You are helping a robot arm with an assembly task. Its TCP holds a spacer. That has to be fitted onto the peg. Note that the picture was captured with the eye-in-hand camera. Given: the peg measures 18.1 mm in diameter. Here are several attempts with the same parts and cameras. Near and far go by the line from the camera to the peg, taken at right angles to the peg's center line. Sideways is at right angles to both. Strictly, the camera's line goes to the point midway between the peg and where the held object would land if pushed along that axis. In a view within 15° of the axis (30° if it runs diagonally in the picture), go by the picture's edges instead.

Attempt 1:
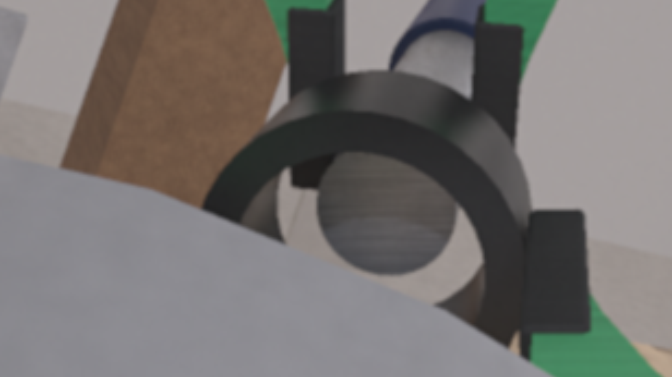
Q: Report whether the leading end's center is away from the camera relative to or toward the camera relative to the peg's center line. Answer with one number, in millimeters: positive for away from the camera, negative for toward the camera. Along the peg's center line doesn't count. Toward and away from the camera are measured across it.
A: 0.0
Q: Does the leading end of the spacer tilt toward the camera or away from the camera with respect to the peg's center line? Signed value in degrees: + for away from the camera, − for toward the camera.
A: 0
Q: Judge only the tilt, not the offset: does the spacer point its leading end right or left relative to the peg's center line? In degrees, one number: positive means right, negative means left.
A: 0
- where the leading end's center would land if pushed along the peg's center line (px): (385, 210)
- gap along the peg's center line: 0.3 mm

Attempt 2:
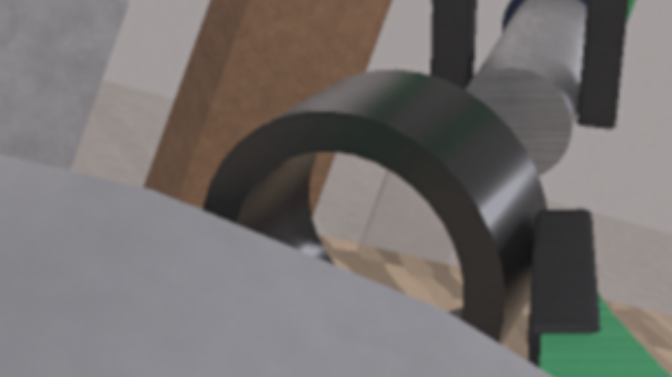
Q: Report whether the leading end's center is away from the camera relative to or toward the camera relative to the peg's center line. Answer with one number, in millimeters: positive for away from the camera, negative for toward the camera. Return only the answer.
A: 6.3
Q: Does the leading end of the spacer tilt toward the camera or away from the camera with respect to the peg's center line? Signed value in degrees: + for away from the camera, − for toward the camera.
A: -5
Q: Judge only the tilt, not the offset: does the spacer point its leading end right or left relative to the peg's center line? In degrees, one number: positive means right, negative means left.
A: 9
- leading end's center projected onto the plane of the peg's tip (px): (452, 136)
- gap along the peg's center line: 29.4 mm

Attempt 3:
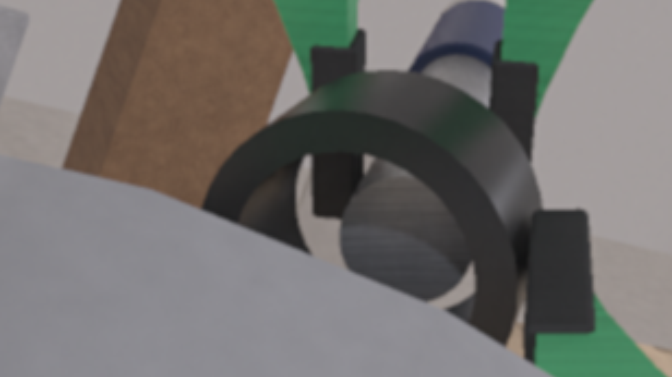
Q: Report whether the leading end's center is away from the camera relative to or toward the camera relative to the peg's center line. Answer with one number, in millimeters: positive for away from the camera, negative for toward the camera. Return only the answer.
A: -5.5
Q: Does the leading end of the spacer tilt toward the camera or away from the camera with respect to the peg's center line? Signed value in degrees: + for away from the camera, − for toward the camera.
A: -3
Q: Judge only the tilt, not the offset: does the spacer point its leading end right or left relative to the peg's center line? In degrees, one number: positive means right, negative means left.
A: 8
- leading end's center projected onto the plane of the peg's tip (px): (404, 198)
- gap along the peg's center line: 4.2 mm

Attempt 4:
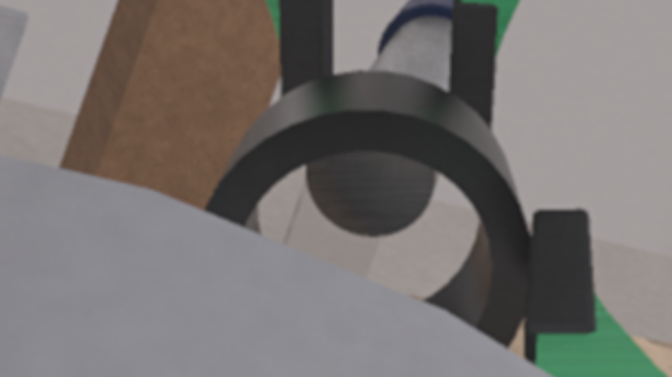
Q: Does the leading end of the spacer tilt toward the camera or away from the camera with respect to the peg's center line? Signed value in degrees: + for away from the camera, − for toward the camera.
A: 5
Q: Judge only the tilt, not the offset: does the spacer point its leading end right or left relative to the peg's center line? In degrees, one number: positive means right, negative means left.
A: -8
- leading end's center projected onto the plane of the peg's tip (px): (384, 182)
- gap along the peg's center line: 10.5 mm

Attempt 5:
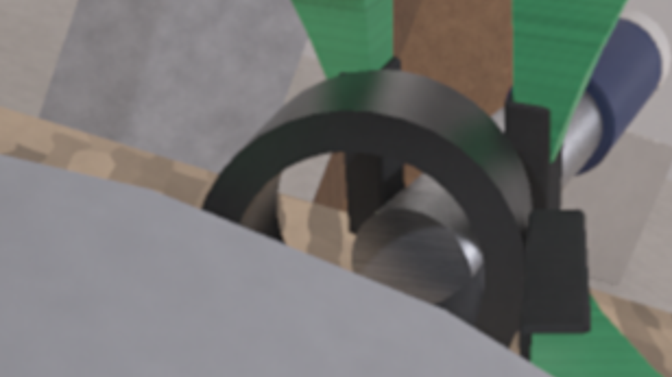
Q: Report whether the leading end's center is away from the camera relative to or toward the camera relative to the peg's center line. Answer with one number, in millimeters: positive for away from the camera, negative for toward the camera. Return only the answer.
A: -7.4
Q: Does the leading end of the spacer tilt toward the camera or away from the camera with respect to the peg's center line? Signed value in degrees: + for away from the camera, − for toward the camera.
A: 13
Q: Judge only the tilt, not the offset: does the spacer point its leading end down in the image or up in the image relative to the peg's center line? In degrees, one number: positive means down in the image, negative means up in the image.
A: -11
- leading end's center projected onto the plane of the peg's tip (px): (404, 195)
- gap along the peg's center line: 5.5 mm

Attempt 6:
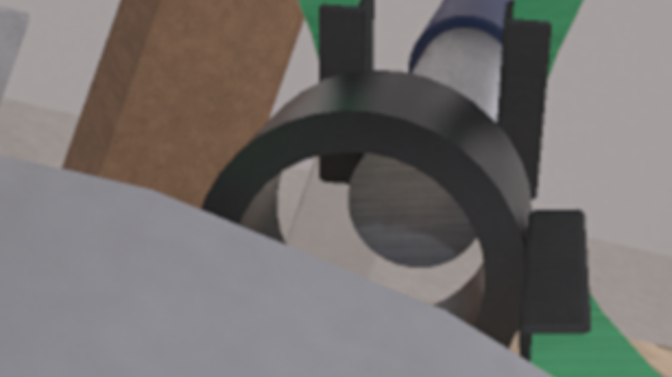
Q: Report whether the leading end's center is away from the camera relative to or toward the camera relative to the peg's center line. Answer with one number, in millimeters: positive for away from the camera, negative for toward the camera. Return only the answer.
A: 1.4
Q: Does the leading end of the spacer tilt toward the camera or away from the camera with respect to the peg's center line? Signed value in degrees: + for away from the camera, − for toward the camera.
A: 0
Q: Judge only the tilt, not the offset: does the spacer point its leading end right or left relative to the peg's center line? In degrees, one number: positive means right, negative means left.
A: 0
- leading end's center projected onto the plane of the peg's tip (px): (389, 202)
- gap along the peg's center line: 2.7 mm

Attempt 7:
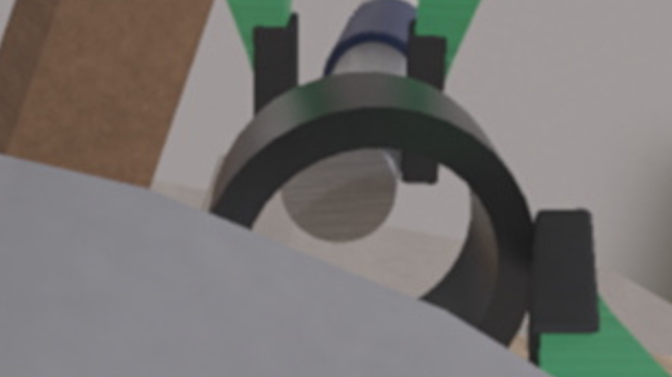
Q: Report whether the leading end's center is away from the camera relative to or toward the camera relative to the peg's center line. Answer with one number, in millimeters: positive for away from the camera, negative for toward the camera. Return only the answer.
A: -8.9
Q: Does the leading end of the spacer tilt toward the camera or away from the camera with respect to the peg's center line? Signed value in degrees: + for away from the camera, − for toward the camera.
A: 4
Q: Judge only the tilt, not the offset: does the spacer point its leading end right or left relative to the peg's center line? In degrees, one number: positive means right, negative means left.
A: -9
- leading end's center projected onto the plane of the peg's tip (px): (379, 143)
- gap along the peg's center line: 28.5 mm

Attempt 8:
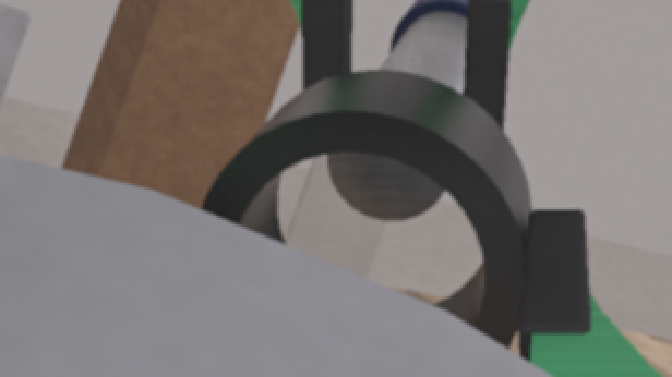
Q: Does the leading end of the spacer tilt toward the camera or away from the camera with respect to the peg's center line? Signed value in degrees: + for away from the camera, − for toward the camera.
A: 0
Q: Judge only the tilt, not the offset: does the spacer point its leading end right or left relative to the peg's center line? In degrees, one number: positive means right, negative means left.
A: 0
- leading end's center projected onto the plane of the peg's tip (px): (405, 165)
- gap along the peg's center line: 16.5 mm
